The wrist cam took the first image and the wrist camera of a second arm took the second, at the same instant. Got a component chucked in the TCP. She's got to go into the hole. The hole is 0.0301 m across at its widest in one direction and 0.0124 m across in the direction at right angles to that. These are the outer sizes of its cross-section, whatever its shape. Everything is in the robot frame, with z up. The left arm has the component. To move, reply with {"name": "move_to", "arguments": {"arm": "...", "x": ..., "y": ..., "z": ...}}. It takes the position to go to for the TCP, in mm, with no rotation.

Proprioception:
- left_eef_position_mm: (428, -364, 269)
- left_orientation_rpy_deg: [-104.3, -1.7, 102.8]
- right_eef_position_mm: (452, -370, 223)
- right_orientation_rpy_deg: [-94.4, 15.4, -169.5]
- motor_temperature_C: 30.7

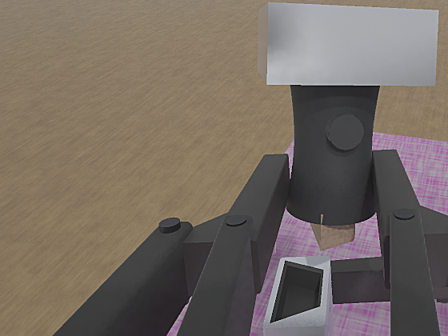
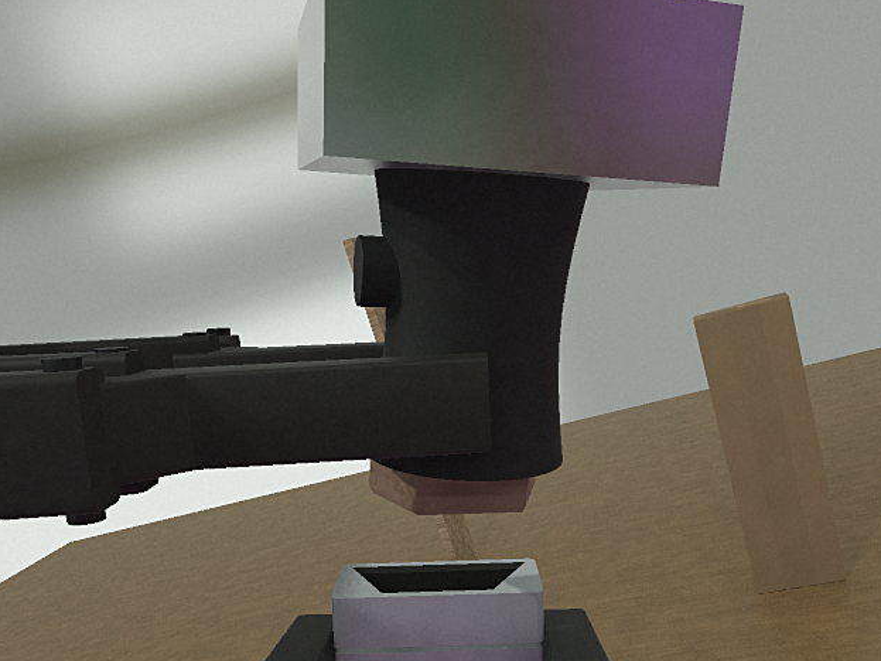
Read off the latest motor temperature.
30.7 C
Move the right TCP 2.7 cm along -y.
{"name": "move_to", "arguments": {"arm": "right", "x": 452, "y": -397, "z": 223}}
